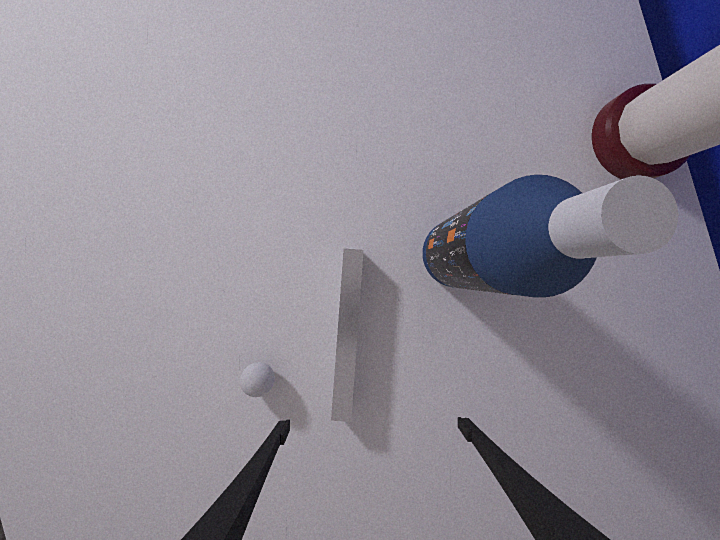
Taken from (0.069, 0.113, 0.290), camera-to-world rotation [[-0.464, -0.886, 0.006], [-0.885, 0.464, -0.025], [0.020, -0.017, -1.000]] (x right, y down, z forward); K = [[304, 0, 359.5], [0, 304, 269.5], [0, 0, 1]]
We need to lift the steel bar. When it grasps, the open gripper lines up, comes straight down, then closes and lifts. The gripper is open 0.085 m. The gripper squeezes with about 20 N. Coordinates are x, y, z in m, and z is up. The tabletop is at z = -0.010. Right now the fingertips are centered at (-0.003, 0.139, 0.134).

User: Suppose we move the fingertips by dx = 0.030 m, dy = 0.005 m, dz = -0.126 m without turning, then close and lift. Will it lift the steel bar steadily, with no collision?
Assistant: Yes
